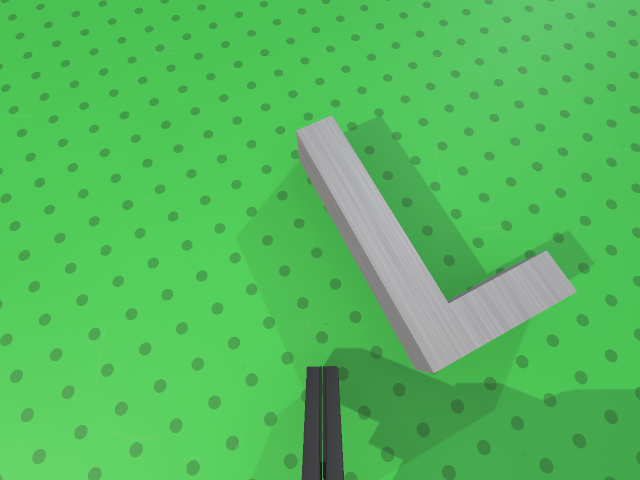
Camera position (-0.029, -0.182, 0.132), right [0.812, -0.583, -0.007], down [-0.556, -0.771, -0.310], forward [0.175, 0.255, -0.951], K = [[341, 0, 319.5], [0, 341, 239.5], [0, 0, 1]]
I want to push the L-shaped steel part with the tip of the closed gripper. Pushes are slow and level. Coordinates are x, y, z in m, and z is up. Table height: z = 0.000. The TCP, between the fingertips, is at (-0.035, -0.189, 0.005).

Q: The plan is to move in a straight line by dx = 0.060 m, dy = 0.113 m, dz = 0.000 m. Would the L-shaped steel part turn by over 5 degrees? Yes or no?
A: No

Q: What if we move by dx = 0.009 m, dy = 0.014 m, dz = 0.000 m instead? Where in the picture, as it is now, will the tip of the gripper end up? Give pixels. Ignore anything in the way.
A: (319, 328)

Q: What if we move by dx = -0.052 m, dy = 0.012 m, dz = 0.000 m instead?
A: (173, 446)
